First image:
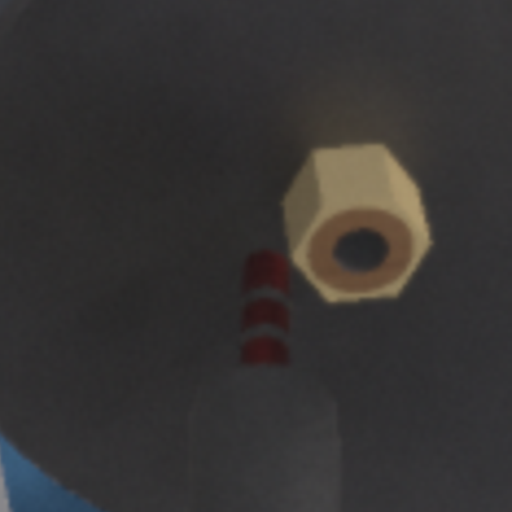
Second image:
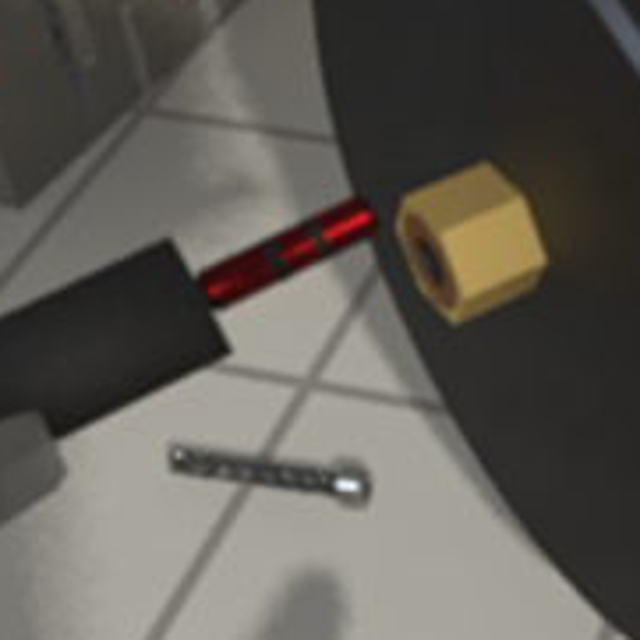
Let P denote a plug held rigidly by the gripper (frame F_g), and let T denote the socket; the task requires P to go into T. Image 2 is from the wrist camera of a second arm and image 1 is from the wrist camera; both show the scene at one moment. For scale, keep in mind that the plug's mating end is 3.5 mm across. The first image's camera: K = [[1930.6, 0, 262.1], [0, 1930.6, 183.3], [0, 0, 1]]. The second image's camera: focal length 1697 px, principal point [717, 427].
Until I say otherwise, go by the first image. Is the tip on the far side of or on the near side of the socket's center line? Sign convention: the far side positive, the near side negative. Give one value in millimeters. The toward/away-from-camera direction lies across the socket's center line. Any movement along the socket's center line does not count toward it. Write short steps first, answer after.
The first image: tip at [265, 261], socket at [360, 250]
The second image: tip at [372, 212], socket at [429, 261]
Let g be the gap along the axis, d the offset away from the first image's camera, and s the offset to the right in the first image
s ≈ -7.0 mm
In the first image it looks -0.6 mm out along the axis: 0.61 g + 0.79 d + 0.03 s = -0.6
In the second image it looks 2.3 mm out along the axis: 0.95 g + 0.19 d - 0.24 s = 2.3
Solving: g = 0.9 mm, d = -1.2 mm
=> -1.2

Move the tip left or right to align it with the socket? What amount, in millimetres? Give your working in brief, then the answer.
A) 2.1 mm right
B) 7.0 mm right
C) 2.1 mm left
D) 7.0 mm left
Tip at [265, 261], socket at [360, 250]
Gap along the axis ≈ 0.9 mm
Pushed straight in, it lands at [264, 254]
Its miss has a component of 95.4 px left
Scale that way ≈ 13.71 px/mm
Offset = 95.4 / 13.71 = 7.0 mm
=> B

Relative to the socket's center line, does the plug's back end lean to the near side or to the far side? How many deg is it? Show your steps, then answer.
Tip at [265, 261]
20 mm back along its center line: [263, 483]
If it were straight, that would be at [290, 451]
The difference has a component of 31.1 px to the far side
At about 11.32 px/mm, that's 31.1 / 11.32 = 2.7 mm
Its back end leans asin(2.7 / 20) = 8° that way, so its tip points to the near side
=> far side, 8°
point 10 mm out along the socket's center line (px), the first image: [378, 338]
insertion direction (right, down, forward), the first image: [-0.08, -0.57, 0.81]
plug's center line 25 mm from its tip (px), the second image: [62, 363]
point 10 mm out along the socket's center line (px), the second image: [308, 316]
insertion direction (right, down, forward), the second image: [0.80, -0.43, 0.41]
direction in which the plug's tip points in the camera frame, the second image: [0.85, -0.47, 0.25]
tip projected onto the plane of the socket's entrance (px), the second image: [382, 207]

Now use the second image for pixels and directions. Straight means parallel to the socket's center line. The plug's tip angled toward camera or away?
toward

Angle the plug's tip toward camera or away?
away
